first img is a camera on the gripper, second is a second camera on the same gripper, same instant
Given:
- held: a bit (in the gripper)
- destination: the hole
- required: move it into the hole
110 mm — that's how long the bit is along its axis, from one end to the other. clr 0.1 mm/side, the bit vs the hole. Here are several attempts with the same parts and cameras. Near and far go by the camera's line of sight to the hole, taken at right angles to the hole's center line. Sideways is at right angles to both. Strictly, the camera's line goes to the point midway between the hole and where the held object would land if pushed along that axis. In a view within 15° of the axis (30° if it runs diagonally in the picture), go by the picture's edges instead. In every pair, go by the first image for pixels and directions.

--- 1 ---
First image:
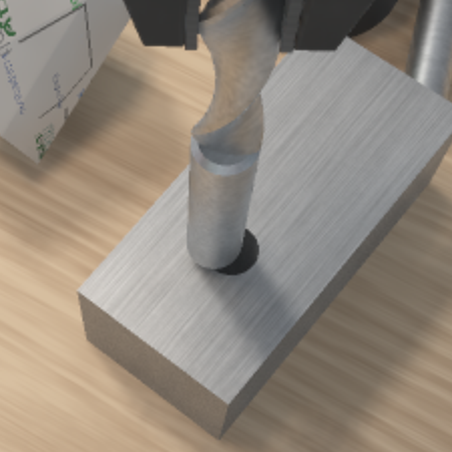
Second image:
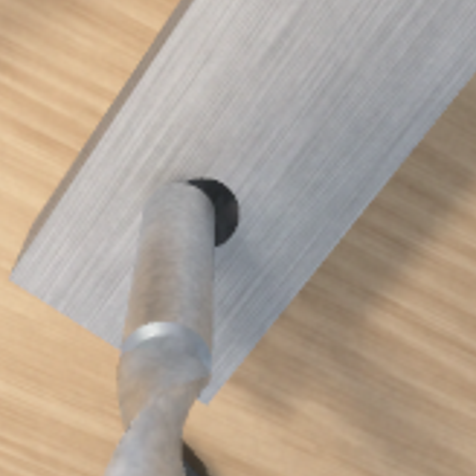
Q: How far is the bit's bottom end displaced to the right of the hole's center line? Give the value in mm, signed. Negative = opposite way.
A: -4
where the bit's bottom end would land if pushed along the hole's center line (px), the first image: x=213, y=247
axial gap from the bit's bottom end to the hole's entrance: 2 mm

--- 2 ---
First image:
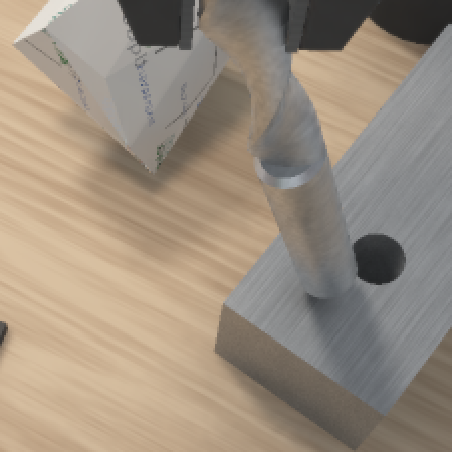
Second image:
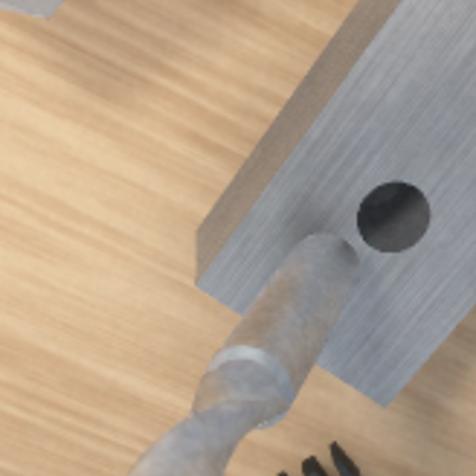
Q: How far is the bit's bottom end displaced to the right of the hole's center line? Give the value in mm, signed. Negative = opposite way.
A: -8
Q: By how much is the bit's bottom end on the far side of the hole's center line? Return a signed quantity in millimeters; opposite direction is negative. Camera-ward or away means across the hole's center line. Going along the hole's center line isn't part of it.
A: -11
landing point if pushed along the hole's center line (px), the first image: x=324, y=284
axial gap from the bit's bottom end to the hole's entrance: 5 mm
